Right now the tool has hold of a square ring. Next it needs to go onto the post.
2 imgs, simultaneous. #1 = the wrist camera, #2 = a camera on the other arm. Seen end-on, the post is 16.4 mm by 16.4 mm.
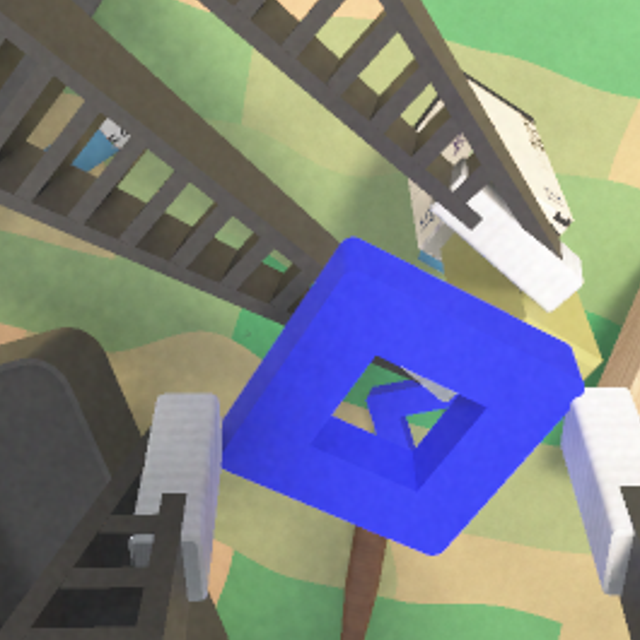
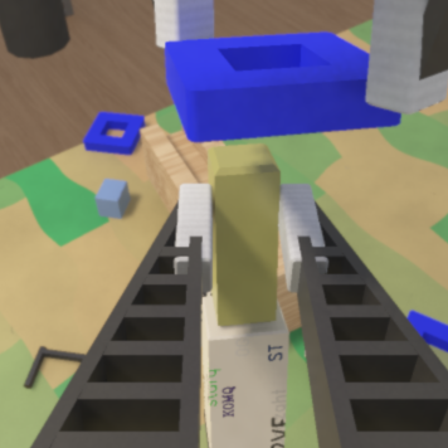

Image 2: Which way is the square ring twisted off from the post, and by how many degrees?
Counterclockwise, 3°

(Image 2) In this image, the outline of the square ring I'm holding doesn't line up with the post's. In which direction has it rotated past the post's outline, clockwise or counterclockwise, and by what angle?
Counterclockwise, 3°.

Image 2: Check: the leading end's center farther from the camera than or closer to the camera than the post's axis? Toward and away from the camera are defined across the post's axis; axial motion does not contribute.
Closer

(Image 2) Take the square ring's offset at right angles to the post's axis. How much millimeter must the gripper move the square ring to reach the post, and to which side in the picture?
6.0 mm to the left

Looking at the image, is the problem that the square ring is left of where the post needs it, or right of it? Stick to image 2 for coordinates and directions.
It's right of it.

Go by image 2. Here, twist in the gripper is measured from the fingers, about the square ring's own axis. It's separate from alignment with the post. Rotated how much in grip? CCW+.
-31°
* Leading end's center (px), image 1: (393, 387)
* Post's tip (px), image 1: (534, 377)
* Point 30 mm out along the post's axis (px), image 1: (568, 499)
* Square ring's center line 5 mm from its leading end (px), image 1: (395, 409)
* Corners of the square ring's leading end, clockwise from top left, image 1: (347, 231), (577, 347), (431, 517), (218, 425)
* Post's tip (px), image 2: (242, 155)
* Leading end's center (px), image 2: (270, 101)
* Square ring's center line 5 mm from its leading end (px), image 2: (270, 75)
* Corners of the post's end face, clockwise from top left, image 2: (213, 146), (263, 143), (273, 164), (219, 167)
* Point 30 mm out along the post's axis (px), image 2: (242, 38)
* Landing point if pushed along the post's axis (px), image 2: (267, 212)
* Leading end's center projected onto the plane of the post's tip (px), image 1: (385, 295)
